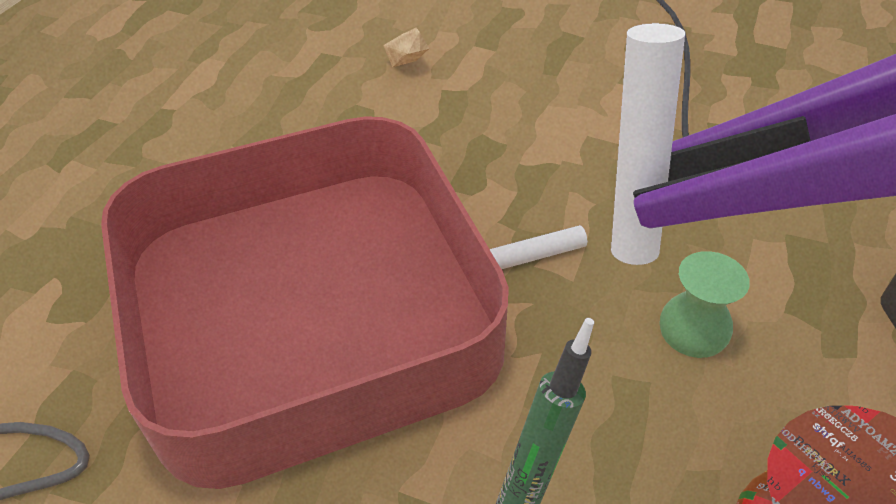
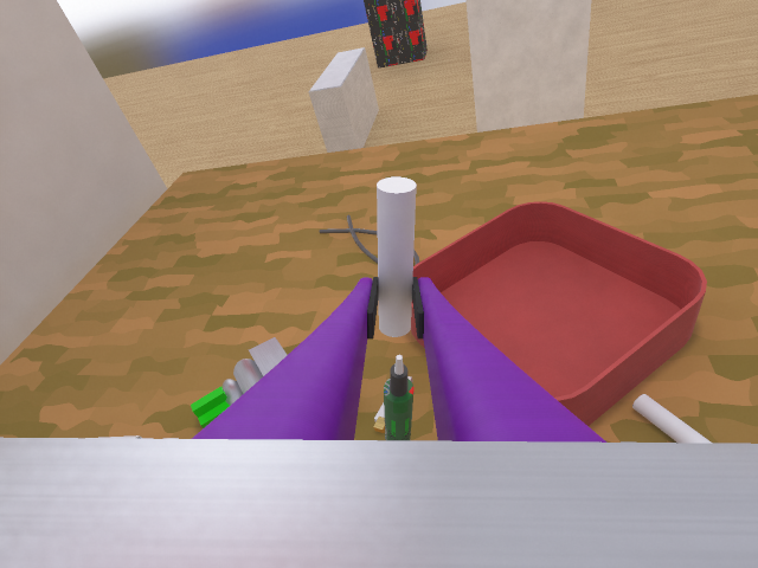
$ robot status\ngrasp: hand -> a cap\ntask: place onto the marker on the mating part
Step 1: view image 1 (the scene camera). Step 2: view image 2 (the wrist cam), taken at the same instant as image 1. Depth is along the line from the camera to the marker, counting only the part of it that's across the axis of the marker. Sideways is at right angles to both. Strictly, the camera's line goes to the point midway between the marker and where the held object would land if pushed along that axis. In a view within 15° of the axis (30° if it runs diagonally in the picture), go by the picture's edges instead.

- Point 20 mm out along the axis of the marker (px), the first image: x=612, y=264
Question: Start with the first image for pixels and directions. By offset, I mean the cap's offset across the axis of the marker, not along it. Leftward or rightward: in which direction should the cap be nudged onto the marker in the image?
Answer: Leftward
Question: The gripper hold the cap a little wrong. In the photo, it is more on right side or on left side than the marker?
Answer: Right side
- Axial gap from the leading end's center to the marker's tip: 26.7 mm
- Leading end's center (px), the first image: x=634, y=251
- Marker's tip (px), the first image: x=589, y=321
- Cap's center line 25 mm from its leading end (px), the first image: x=643, y=161
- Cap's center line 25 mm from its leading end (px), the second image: x=395, y=269
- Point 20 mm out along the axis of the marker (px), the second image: x=399, y=329
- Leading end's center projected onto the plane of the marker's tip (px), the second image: x=394, y=365
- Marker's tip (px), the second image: x=399, y=357
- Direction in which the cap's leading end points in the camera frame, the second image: [0.01, 0.81, 0.58]
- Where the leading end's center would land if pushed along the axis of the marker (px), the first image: x=602, y=329
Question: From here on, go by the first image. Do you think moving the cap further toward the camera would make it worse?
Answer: Yes
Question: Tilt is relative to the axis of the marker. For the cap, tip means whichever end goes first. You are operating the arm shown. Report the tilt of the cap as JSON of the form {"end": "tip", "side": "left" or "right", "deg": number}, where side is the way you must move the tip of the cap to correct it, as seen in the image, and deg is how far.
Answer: {"end": "tip", "side": "left", "deg": 14}
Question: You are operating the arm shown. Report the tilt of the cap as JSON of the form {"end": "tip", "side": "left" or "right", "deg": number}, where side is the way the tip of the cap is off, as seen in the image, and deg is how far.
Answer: {"end": "tip", "side": "right", "deg": 14}
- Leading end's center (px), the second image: x=394, y=326
